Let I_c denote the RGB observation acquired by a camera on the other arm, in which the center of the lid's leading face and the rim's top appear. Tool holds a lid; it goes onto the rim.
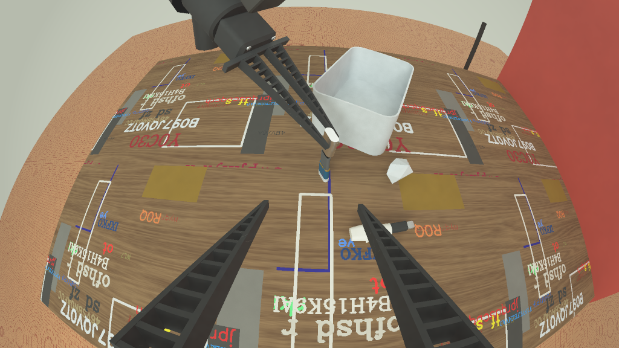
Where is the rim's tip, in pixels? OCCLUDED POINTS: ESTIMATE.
(325, 153)
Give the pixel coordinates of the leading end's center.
(327, 150)
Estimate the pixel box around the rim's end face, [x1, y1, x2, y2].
[321, 148, 330, 159]
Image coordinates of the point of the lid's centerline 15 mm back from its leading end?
(330, 140)
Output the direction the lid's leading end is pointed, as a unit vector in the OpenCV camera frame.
[-0.14, 0.57, 0.81]
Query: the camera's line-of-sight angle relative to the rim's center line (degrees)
39°
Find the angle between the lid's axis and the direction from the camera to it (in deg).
43°
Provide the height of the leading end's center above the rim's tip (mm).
11.2 mm
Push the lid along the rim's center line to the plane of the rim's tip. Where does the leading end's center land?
(326, 156)
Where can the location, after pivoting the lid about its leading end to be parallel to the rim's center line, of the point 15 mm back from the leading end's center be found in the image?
(328, 140)
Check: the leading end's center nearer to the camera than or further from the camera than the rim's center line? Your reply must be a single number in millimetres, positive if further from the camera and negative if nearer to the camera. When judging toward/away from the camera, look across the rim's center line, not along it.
-3.9
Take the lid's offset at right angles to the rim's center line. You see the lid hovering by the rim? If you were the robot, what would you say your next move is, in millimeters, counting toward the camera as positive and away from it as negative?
-3.9 mm
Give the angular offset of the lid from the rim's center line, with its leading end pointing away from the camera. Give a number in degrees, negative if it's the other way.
-2
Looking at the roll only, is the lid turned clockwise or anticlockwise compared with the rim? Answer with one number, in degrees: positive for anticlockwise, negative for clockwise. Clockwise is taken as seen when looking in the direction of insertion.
-3
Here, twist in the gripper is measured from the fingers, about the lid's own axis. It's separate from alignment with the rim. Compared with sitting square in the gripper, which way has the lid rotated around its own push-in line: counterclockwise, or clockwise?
It has rotated clockwise, by 32 degrees.
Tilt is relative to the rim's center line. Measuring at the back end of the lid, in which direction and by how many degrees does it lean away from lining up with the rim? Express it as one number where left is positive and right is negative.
-7°
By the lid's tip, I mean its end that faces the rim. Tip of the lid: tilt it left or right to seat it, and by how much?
Right by 7°
